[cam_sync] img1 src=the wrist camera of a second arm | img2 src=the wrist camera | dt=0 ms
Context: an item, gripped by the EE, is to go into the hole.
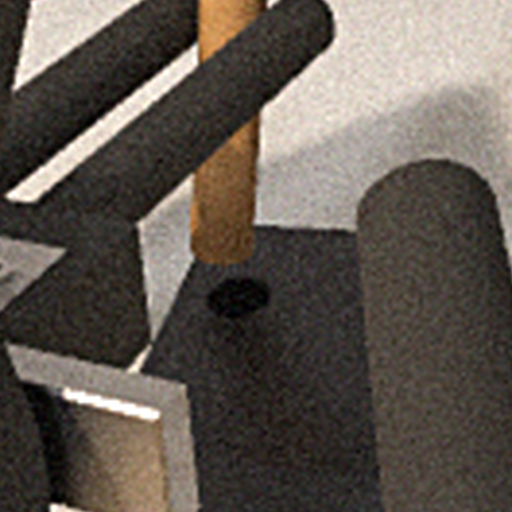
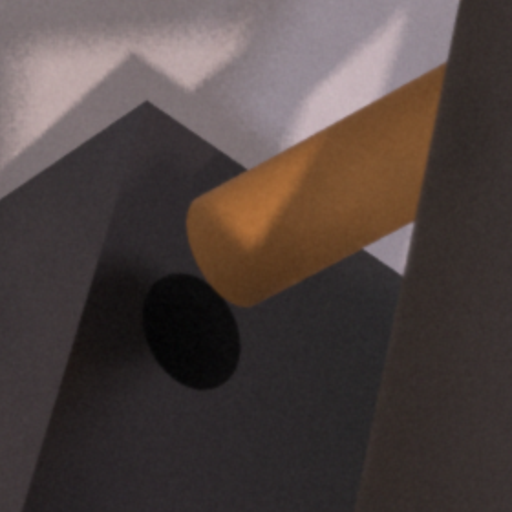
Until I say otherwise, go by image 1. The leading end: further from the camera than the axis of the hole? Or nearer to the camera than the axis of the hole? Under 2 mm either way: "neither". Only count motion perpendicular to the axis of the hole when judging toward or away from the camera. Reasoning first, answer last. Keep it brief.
Image 1: leading end at (221, 248), hole at (238, 297)
Image 2: leading end at (227, 250), hole at (192, 330)
Let g be the gap along the axis, d the offset away from image 1's camera, and s the offset to the right in image 1
s ≈ -1.6 mm
In image 1 it looks 8.5 mm out along the axis: 0.81 g + 0.59 d = 8.5
In image 2 it looks -4.7 mm across the axis (down is positive): -0.87 d + 0.49 s = -4.7
Solving: g = 7.2 mm, d = 4.5 mm
So: further

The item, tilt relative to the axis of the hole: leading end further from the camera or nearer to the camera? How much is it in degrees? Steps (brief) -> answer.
If it were straight, the item would be seen about 55° from end-on
It's seen about 60° from end-on
Its tail end leans 60 - 55 = 5° further from the camera, so its leading end points nearer to the camera
So: nearer, 5°

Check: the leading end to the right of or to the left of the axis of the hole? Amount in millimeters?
left, 1.6 mm
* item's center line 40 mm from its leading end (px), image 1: (232, 32)
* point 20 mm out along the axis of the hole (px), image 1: (222, 199)
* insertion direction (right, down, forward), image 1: [0.14, 0.89, 0.44]
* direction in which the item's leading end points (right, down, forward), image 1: [-0.05, 0.93, 0.36]
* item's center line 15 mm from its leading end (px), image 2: (364, 177)
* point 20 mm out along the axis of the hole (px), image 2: (348, 241)
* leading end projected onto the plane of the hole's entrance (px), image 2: (173, 282)
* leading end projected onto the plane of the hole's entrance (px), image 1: (226, 283)

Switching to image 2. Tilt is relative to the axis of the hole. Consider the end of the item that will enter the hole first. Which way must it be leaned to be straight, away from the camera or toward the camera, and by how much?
Away from the camera, 11°

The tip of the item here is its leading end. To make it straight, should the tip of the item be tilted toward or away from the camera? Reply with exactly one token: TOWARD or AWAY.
AWAY
